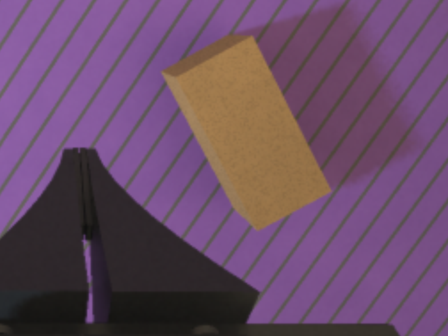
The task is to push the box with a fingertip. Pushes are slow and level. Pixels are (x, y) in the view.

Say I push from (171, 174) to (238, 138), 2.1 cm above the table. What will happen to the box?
It slides along with almost no turn.
